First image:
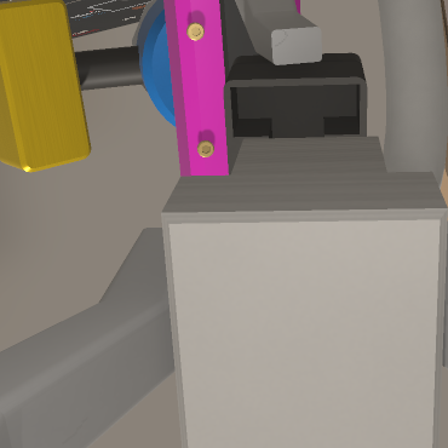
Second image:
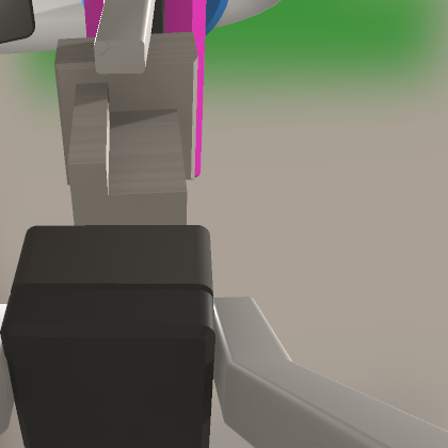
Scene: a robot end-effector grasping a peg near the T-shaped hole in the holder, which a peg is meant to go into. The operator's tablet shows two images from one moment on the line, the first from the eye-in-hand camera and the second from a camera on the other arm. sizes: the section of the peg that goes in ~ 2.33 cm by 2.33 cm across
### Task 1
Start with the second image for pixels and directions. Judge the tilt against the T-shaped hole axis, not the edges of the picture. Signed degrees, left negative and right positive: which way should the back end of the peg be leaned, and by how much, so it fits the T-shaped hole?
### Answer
+3°
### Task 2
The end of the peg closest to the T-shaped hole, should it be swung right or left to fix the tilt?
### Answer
It should be swung left.
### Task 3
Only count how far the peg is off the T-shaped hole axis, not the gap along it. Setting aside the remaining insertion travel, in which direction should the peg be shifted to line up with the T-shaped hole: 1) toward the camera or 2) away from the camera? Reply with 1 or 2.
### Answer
1
